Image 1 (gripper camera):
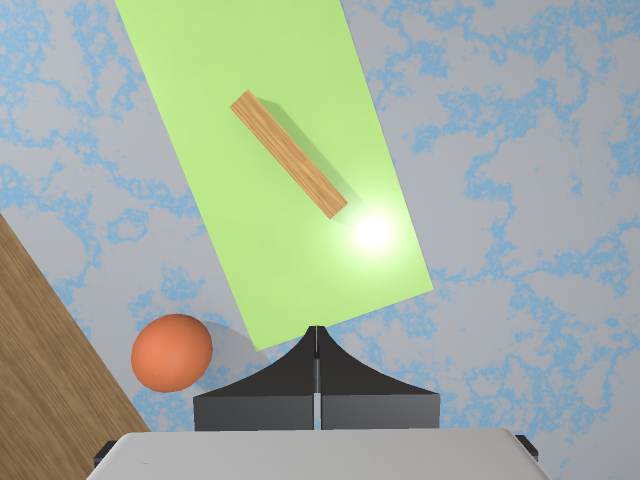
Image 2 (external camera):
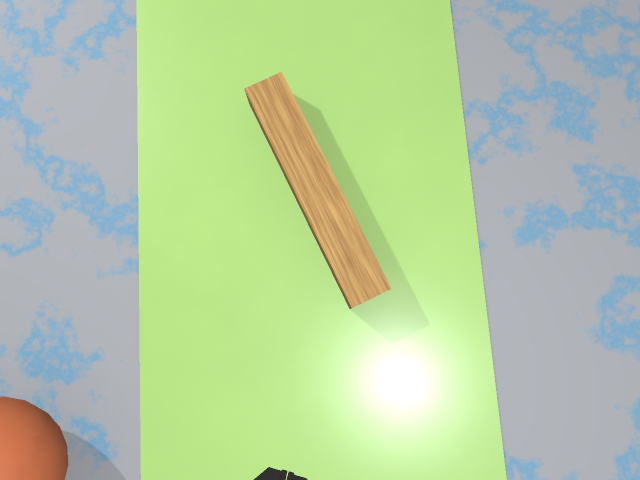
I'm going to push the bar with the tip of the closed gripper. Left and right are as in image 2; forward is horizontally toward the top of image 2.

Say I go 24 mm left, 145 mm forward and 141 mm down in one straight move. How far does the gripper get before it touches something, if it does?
All the way
